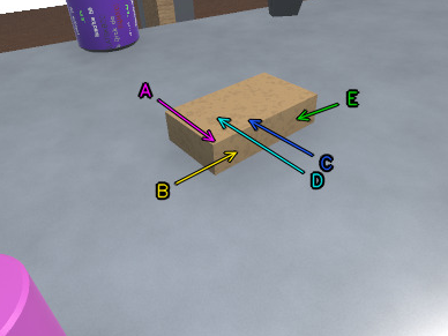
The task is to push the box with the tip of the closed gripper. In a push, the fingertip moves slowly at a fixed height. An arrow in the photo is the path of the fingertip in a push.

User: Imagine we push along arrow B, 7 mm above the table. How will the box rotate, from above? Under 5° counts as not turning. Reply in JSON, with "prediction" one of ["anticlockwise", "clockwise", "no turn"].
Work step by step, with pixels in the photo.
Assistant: The push goes from (176, 183) to (235, 152).
In the photo, it goes mostly right.
The center of mass is at (242, 117). Projected to the push's height, it's at (242, 122).
The push's line passes below the center of mass.
Pushing right, below the center of mass, turns it counterclockwise.
Answer: {"prediction": "anticlockwise"}
